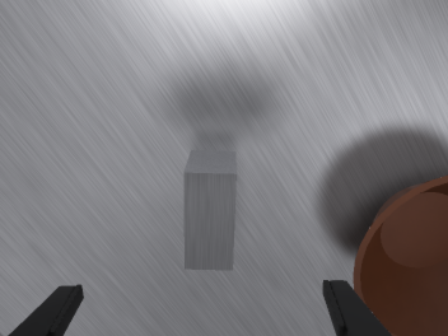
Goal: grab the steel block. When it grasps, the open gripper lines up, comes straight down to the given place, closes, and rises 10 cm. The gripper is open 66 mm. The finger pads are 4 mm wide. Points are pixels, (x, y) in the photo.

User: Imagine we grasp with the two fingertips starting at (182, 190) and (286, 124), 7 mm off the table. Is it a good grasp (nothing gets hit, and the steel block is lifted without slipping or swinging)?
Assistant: No
